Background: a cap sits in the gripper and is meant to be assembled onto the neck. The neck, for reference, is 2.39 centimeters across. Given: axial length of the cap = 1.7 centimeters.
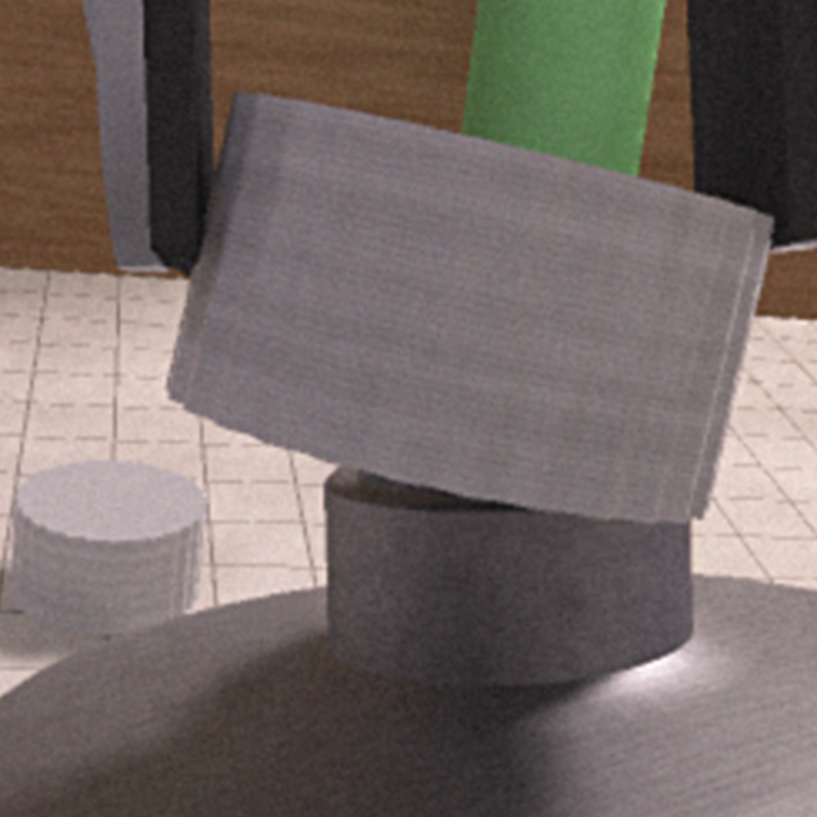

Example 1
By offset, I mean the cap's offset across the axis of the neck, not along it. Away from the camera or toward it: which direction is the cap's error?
Toward the camera.
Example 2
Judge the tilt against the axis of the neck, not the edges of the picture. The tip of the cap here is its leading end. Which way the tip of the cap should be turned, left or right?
It should be turned to the right.
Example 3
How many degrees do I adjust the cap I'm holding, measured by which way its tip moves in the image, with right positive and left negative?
15°
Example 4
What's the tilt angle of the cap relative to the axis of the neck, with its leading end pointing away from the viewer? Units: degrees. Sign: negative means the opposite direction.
-2
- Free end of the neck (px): [507, 467]
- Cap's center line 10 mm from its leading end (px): [480, 273]
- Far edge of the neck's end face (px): [503, 439]
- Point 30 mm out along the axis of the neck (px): [495, 7]
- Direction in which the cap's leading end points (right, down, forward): [-0.23, 0.97, 0.00]
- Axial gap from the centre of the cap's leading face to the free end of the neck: 0.0041 m
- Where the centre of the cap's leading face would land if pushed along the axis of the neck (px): [441, 518]
